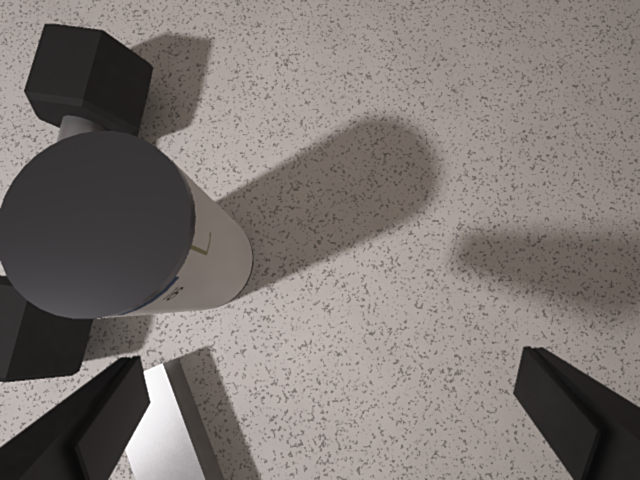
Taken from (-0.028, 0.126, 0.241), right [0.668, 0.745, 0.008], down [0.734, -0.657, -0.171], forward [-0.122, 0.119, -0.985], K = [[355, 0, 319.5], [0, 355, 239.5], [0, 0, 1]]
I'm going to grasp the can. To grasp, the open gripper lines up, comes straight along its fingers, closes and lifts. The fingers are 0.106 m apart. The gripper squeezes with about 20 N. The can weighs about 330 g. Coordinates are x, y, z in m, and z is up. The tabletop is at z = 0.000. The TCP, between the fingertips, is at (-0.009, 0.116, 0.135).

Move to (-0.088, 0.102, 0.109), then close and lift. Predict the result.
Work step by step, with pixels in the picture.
Open fingertips: (21, 227) and (301, 221)
Their height above the table: 0.109 m
Way in: clear.
The fingers overlap it by 0.020 m from their tips.
Width at the pads: 0.067 m
Once gripped, the pads press on it about 5° from head-on.
Weight: about 330 g
Center of mass: (168, 247)
The pads can hold that.
Answer: It's held firmly, and lifts cleanly.
